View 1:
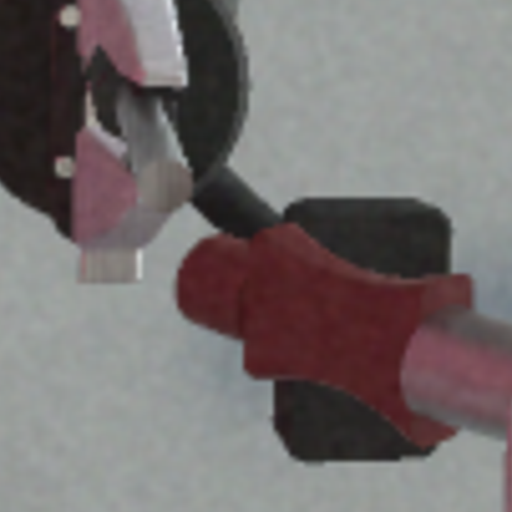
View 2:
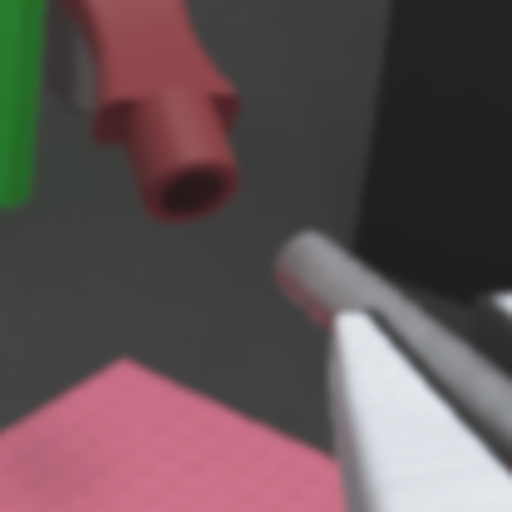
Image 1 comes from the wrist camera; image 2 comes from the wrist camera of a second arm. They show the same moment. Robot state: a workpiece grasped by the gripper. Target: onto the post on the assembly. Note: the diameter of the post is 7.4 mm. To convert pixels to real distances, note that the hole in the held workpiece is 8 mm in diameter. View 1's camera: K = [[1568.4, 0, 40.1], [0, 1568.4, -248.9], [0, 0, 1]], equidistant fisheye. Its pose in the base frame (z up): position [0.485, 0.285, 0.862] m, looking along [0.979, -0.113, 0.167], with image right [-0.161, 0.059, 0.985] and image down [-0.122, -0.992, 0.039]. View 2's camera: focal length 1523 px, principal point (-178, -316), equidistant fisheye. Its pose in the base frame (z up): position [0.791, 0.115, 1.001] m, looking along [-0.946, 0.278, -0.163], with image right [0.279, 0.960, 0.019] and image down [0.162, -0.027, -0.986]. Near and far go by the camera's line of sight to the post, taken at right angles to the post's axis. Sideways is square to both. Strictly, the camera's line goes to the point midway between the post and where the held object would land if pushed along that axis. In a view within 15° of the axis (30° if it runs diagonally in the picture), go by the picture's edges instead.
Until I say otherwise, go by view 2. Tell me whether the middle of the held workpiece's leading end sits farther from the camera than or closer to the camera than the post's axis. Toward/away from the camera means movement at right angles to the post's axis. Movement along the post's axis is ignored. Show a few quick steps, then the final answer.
View 2: leading end at (191, 193), post at (304, 264)
View 1: leading end at (211, 279), post at (165, 185)
Let g be the gap along the axis, d the offset away from view 2's camera, and s the offset downward in view 2
s ≈ 2.2 mm
In view 2 it looks 15.9 mm out along the axis: 0.55 g - 0.83 d + 0.01 s = 15.9
In view 1 it looks 13.0 mm out along the axis: 0.25 g - 0.91 d + 0.34 s = 13.0
Solving: g = 14.6 mm, d = -9.5 mm
Answer: closer
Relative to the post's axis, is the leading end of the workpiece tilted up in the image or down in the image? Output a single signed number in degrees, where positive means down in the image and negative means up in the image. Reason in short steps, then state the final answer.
Leading end at (191, 193)
30 mm back along its center line: (131, 19)
If it were straight, that would be at (113, 124)
The difference has a component of 90.5 px up in the image
At about 7.53 px/mm, that's 90.5 / 7.53 = 12.0 mm
Its rear end leans asin(12.0 / 30) = 24° that way, so its leading end points down in the image
Answer: +24
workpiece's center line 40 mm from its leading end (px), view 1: (446, 362)
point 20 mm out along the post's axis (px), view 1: (179, 224)
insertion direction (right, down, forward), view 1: [0.00, 0.04, 1.00]
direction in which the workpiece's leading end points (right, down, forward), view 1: [-0.53, 0.04, 0.85]
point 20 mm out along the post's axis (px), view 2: (237, 208)
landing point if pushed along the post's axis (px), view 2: (236, 233)
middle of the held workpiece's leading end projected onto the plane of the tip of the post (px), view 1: (199, 249)
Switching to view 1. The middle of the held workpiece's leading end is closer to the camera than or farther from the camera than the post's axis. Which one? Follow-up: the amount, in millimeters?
farther, 9.9 mm
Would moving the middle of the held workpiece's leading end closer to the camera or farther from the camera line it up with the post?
closer
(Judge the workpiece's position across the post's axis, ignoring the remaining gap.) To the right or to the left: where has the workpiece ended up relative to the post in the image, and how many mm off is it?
To the right, 1.2 mm
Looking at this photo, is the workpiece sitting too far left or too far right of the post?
It's sitting too far right.
